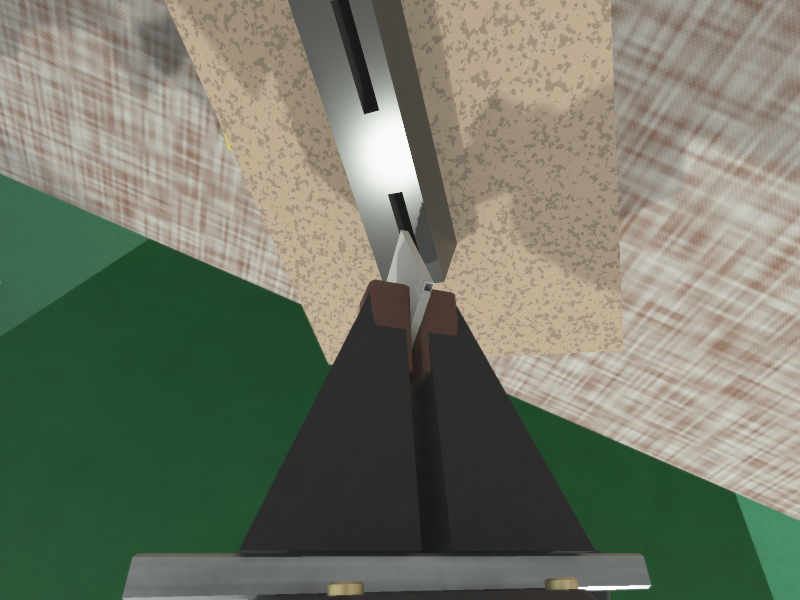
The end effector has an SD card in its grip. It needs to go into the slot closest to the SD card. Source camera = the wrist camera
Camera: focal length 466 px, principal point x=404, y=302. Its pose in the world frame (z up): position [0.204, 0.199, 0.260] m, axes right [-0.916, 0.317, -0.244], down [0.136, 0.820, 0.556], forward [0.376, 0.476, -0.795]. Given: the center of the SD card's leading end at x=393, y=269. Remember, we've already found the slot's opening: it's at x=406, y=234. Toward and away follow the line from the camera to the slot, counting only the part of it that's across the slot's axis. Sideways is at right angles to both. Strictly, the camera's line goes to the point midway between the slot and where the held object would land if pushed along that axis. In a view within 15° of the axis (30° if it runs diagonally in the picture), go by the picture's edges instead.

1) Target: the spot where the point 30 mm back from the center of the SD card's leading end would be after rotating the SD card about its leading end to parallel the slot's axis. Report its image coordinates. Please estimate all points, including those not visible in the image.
x=360, y=332
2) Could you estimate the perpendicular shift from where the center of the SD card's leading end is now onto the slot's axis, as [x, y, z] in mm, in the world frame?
[-2.1, -4.2, 0.0]
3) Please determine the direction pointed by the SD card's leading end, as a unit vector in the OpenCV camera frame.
[-0.17, -0.49, 0.86]
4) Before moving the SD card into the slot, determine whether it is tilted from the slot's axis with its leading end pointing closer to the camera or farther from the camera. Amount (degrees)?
farther, 16°
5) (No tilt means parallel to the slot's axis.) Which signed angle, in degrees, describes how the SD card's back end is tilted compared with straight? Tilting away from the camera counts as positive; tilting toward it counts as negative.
-16°
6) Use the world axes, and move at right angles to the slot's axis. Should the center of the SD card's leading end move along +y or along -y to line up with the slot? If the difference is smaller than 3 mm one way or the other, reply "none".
-y
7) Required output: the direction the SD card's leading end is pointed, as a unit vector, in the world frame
[0.41, -0.05, -0.91]
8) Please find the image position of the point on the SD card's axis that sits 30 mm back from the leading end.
x=413, y=324
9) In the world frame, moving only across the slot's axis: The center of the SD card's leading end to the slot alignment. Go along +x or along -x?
-x
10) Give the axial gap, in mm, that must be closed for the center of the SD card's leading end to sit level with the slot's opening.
13.5 mm
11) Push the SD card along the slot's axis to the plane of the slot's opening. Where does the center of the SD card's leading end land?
x=404, y=247
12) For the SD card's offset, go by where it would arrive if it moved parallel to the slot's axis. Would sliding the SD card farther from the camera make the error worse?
Yes
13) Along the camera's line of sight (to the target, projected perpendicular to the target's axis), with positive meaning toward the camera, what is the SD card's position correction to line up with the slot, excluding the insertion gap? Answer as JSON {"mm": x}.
{"mm": 4.5}
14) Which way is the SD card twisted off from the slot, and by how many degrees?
Clockwise, 31°
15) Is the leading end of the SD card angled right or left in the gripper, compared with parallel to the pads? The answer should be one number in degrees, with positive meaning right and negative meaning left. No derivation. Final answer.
0
